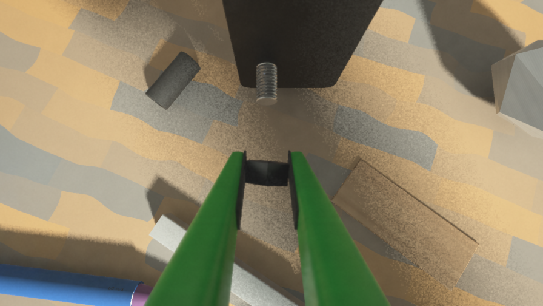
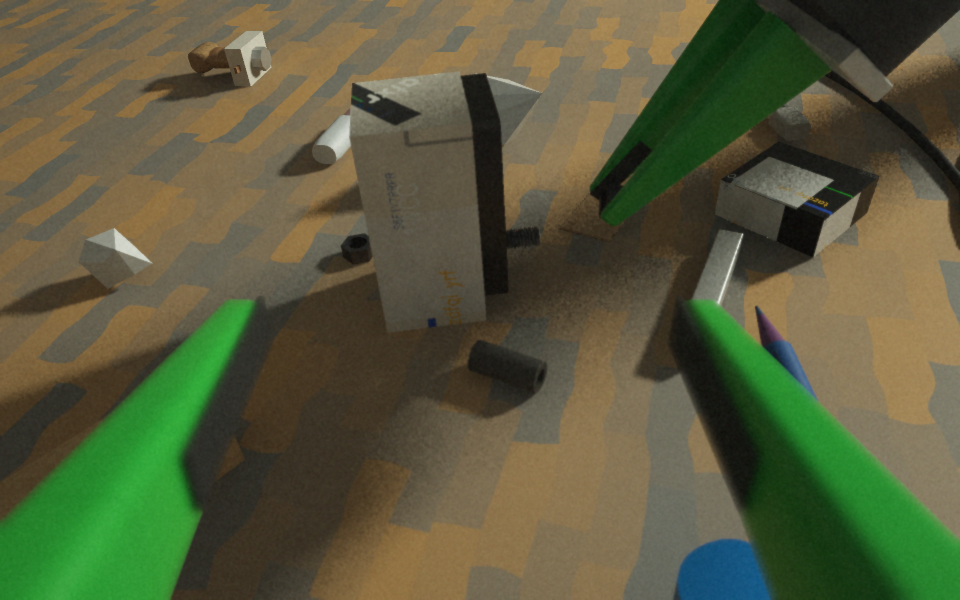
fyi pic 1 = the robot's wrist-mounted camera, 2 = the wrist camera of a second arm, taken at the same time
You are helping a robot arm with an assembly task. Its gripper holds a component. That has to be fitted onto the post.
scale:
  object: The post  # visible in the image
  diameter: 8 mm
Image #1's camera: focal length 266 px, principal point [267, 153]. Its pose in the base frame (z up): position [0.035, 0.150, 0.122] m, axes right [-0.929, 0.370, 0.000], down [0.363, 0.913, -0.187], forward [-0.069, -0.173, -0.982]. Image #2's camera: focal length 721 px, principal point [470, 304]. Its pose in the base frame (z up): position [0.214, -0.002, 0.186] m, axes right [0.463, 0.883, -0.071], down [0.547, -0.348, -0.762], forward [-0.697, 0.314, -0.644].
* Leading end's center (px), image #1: [268, 161]
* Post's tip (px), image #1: [266, 101]
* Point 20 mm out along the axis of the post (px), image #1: [266, 155]
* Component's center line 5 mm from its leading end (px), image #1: [266, 177]
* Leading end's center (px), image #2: [603, 201]
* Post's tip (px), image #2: [539, 235]
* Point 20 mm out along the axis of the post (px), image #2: [591, 229]
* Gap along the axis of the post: 24 mm
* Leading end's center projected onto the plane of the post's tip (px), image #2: [539, 209]
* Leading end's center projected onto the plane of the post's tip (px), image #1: [268, 88]

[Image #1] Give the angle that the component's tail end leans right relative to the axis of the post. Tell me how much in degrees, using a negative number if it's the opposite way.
-5

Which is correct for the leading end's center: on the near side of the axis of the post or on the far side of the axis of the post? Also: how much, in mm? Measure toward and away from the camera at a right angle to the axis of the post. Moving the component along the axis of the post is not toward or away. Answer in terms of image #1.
11 mm to the near side

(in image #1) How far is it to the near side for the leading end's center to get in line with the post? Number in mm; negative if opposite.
-11

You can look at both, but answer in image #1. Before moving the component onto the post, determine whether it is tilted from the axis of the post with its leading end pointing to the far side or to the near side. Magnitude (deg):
11° to the near side

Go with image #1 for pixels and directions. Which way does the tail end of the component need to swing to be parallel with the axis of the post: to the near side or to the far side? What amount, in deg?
11° to the near side
